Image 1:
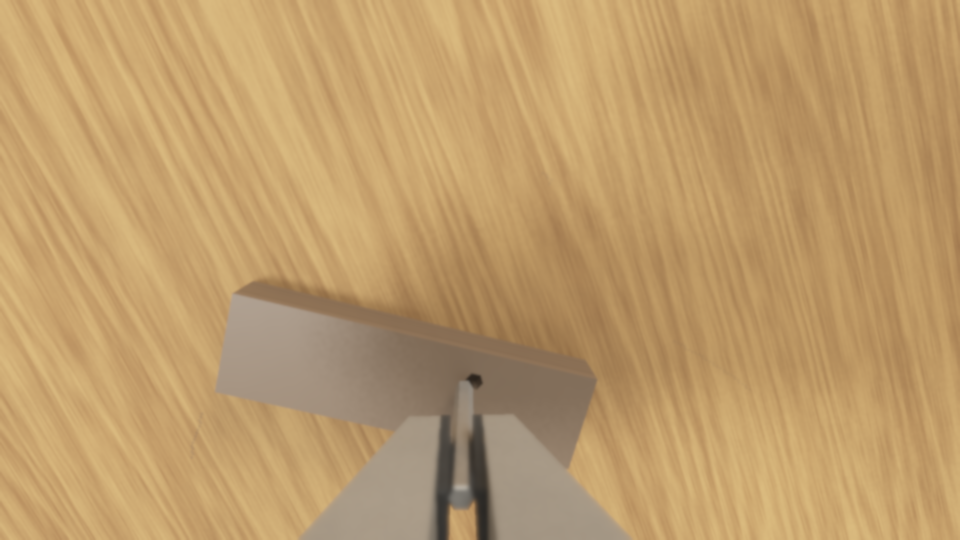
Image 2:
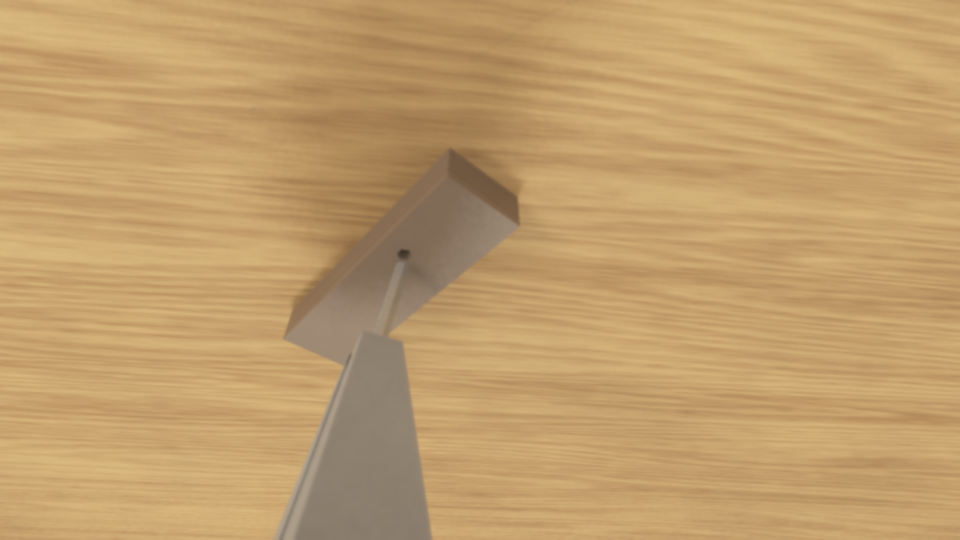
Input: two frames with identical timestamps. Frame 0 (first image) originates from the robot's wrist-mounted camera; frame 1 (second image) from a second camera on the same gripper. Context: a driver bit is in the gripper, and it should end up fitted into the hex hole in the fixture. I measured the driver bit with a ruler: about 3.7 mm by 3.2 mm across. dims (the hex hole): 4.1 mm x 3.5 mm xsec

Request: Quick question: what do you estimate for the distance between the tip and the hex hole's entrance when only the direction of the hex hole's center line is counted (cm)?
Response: 0.2 cm
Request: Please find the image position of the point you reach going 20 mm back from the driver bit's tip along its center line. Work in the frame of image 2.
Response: (383, 325)
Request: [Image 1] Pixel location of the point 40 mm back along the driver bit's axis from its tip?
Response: (461, 475)
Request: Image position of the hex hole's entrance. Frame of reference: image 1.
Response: (474, 381)
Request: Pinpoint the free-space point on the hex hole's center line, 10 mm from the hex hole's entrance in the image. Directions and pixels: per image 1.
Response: (475, 401)
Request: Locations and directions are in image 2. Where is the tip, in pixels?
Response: (402, 266)
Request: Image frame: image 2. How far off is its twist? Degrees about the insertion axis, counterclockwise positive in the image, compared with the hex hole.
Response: +15
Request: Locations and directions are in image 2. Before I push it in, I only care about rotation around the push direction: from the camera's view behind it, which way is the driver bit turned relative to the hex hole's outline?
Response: Counterclockwise
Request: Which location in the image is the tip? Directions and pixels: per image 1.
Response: (464, 387)
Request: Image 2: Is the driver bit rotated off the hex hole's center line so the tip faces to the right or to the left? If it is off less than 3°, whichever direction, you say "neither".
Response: Right
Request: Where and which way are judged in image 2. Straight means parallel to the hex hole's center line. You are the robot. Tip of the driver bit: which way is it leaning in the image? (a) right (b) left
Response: a
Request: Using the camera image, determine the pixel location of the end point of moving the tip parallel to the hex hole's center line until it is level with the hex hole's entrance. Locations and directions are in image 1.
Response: (464, 384)
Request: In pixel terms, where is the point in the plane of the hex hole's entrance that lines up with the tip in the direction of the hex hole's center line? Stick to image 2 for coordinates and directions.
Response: (403, 260)
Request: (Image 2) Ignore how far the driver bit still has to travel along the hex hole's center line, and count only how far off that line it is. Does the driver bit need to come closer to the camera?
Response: Yes.
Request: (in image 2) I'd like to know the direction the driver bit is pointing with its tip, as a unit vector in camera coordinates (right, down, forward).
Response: [0.12, -0.69, 0.72]
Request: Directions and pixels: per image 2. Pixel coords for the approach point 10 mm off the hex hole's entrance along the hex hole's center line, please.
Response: (400, 283)
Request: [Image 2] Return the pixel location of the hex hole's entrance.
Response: (404, 254)
